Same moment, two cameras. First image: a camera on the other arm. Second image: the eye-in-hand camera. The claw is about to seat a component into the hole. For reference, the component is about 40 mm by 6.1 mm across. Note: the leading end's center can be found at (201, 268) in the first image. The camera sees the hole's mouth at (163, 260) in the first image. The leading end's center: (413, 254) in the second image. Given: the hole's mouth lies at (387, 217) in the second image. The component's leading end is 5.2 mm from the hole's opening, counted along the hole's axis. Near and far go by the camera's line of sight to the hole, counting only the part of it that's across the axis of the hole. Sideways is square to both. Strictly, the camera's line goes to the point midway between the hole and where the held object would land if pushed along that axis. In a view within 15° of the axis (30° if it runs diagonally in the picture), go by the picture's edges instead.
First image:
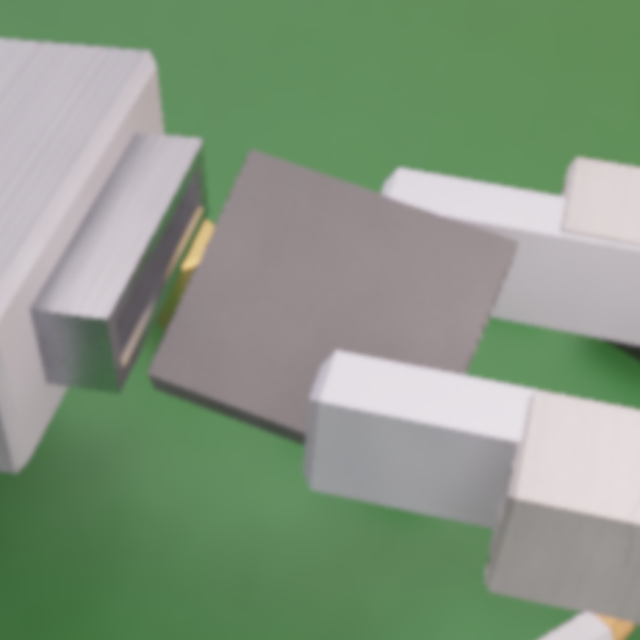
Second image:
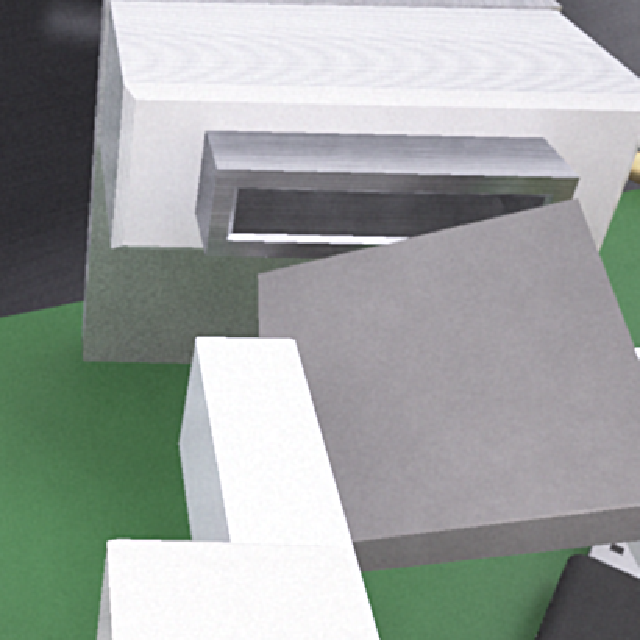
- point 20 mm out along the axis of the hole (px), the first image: (289, 275)
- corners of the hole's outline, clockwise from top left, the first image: (198, 168), (202, 207), (124, 362), (117, 323)
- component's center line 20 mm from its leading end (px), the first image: (320, 311)
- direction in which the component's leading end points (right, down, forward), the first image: [-0.92, -0.37, 0.14]
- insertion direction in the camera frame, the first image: [-0.97, -0.17, 0.19]
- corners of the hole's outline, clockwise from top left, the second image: (238, 191), (547, 198), (532, 243), (232, 236)
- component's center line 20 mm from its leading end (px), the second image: (434, 366)
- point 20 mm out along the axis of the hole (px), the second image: (434, 303)
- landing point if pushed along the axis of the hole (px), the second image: (401, 233)
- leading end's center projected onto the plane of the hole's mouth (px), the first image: (169, 264)
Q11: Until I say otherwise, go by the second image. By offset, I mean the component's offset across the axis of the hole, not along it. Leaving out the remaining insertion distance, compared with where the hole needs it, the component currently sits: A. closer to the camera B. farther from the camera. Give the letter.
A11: B
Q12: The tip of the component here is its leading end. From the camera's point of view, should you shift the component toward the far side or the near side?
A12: The near side
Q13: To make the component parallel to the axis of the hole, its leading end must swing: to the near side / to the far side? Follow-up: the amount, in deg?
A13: far side, 3°
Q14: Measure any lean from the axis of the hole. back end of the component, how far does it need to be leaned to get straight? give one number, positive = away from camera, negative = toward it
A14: -3°
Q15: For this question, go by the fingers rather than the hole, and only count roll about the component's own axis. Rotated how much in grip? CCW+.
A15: +28°
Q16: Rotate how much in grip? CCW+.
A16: -28°
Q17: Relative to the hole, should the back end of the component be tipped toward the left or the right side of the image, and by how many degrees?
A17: Toward the right side, 12 degrees
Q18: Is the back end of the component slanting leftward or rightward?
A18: It slants leftward.
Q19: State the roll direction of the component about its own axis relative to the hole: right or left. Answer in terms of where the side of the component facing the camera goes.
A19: left
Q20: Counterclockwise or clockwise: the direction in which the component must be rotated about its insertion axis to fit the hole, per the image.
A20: clockwise
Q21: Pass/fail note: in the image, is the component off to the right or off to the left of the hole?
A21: Off to the right
